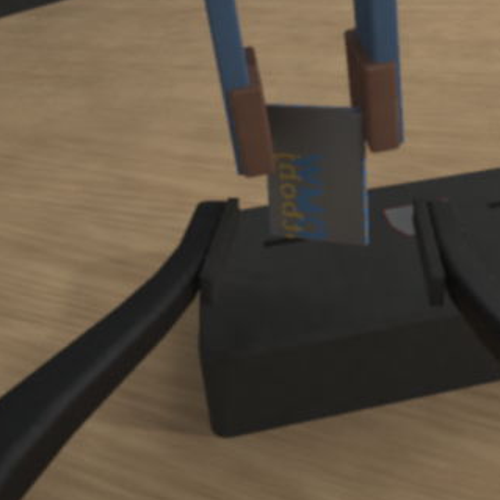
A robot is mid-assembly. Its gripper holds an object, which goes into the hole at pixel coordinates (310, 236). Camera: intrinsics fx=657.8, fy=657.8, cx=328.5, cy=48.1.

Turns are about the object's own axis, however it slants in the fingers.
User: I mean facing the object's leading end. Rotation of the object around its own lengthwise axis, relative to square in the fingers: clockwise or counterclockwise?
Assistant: counterclockwise
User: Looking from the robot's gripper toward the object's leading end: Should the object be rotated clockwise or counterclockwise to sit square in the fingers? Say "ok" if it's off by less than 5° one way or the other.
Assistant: counterclockwise
